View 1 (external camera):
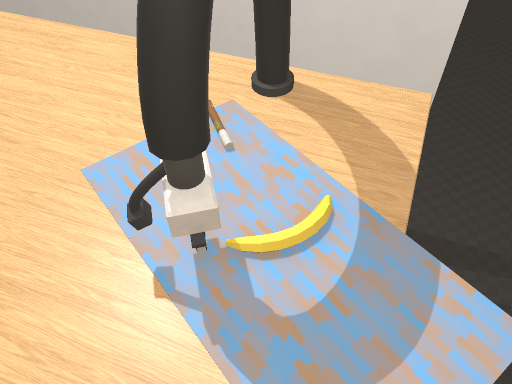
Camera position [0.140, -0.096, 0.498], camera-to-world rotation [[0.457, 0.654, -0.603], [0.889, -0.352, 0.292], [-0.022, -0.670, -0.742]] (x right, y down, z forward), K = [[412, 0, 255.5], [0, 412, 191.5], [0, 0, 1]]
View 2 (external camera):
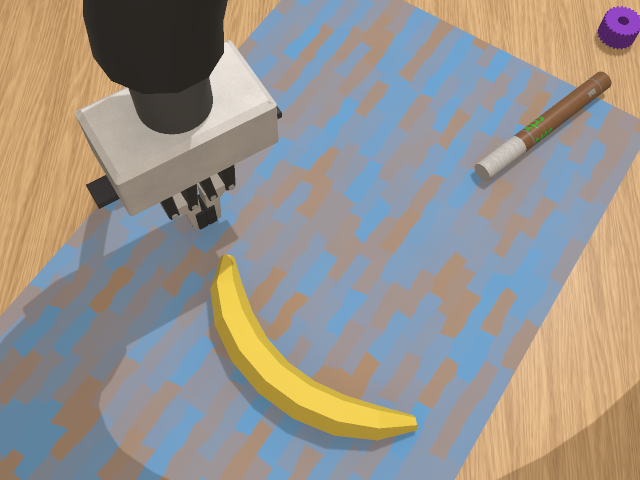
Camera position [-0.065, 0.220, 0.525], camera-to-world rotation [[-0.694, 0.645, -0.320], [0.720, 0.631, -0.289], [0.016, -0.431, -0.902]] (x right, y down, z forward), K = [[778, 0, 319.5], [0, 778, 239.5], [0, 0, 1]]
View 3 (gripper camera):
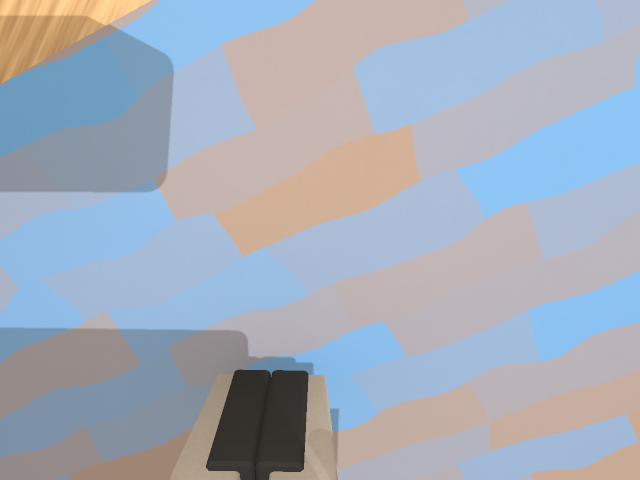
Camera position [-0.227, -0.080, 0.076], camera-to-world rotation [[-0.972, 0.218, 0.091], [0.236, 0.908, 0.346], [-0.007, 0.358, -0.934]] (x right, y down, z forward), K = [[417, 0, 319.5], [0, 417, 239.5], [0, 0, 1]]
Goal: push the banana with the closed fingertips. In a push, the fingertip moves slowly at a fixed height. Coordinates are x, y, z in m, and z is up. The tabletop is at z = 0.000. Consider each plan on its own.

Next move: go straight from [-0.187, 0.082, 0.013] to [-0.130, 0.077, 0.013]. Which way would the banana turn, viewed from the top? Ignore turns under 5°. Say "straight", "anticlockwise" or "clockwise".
anticlockwise

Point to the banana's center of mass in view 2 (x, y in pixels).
[284, 366]

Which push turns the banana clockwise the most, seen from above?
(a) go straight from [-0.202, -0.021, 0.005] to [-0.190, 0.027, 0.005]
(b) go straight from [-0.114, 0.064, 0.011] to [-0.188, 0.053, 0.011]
(b)
